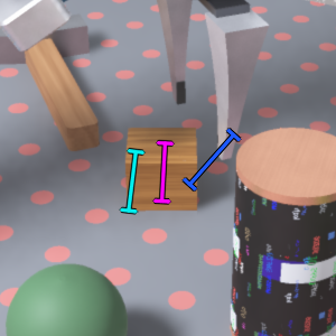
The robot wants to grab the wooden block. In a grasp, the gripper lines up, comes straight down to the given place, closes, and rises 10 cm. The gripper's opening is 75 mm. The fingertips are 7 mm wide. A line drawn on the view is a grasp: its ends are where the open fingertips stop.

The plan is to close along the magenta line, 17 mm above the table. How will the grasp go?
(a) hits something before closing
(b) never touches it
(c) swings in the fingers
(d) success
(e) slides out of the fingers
d
